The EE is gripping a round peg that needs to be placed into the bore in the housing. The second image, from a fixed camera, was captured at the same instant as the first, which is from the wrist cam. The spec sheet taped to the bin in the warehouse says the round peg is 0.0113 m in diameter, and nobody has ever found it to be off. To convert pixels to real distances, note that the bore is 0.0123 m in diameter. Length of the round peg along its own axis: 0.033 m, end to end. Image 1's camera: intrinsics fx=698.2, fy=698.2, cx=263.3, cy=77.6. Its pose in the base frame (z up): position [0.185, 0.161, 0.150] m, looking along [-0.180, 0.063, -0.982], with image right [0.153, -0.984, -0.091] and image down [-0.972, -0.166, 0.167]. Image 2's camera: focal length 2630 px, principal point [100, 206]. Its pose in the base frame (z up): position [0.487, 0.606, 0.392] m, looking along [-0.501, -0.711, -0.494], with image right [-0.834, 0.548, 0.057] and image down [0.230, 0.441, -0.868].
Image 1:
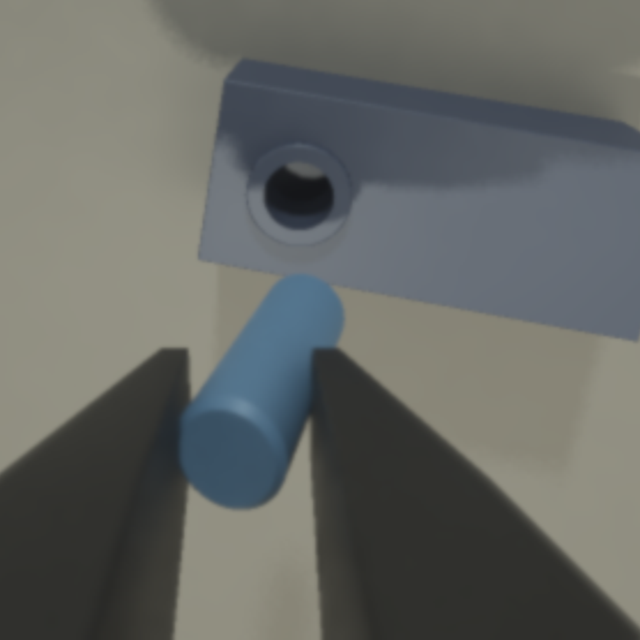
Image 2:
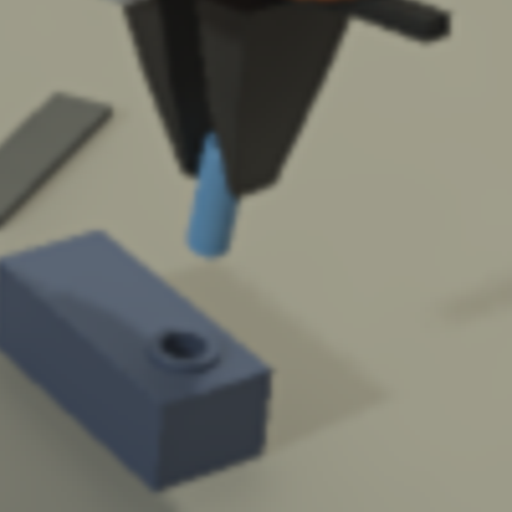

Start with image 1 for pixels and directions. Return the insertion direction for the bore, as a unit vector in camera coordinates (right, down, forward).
[0.09, -0.17, 0.98]

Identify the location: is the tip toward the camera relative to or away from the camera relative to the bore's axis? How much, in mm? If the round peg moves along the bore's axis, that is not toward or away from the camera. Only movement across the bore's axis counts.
away, 7.3 mm

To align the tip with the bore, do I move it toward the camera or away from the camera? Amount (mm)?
toward, 7.3 mm

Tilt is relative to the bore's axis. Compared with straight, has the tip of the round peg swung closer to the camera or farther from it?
farther

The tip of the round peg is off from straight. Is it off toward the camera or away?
away

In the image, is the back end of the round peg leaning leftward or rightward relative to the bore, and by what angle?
Leftward, 11°

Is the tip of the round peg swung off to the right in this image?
Yes.

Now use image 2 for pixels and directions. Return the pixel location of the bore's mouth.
[184, 345]

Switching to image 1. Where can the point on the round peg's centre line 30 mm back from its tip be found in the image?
[237, 437]

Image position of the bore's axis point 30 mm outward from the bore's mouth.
[289, 273]

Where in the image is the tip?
[305, 311]

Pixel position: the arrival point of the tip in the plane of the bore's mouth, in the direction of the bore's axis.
[310, 238]

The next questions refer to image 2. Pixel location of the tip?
[207, 245]

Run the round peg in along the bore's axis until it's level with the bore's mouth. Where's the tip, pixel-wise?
[199, 332]

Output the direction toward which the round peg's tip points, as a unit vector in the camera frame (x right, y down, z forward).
[-0.13, 0.75, 0.64]

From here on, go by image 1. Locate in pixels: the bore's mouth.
[298, 196]

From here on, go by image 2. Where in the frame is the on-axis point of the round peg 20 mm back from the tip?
[220, 184]
